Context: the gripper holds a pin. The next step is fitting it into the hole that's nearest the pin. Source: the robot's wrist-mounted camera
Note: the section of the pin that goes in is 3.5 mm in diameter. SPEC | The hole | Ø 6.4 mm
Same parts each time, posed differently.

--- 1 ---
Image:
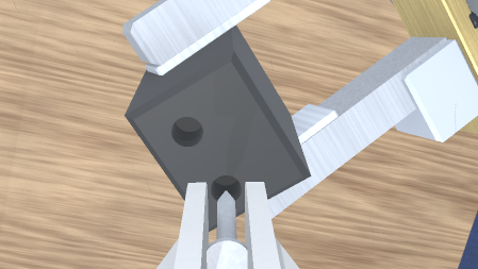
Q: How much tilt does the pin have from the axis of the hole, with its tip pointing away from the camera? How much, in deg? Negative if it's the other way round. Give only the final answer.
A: 0

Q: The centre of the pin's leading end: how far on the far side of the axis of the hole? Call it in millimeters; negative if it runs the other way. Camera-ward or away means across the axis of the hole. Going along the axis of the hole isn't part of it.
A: 0.0

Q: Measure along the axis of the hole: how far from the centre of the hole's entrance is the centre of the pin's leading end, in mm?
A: 1.1 mm

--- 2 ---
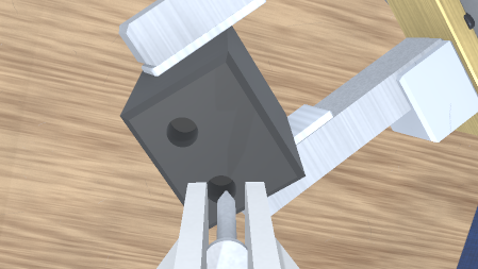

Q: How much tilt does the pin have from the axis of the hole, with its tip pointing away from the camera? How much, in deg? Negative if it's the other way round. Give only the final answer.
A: 0

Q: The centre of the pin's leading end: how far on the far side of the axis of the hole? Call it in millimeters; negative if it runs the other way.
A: -0.3

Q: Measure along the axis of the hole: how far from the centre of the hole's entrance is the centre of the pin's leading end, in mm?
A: 1.7 mm

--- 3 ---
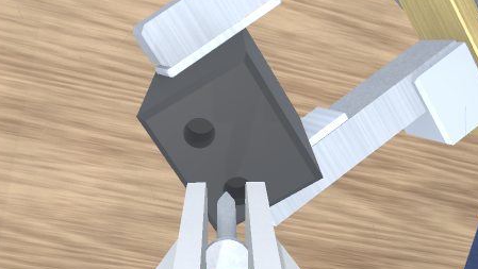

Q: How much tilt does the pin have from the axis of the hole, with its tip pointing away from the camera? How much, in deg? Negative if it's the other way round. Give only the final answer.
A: 0

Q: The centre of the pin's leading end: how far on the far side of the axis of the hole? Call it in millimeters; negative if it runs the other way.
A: 0.0

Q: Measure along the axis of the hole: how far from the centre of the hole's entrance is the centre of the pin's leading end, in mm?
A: 0.4 mm

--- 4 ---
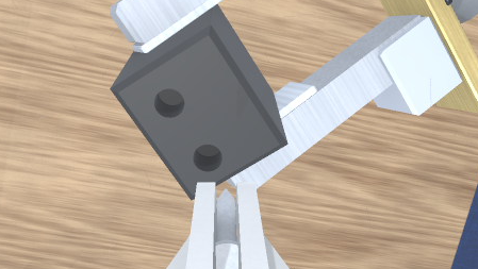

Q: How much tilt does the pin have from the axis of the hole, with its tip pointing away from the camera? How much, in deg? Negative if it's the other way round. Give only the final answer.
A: -2

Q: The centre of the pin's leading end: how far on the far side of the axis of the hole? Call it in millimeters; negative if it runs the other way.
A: 2.8

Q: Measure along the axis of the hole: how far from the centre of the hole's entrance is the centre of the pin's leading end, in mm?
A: 9.9 mm
